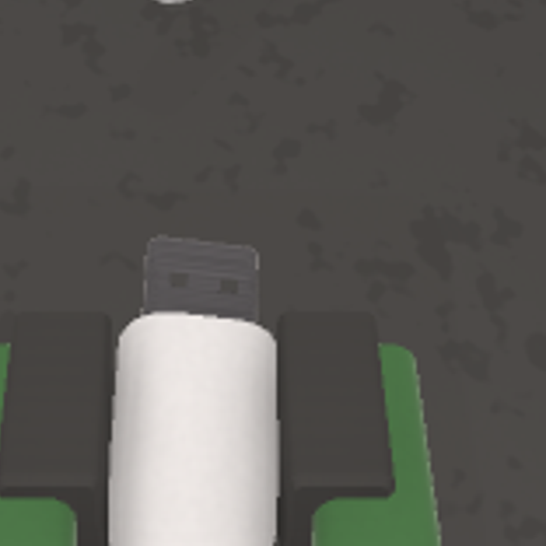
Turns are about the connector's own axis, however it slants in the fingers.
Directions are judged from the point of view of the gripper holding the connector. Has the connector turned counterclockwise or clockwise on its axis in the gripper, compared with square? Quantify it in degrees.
clockwise, 9°
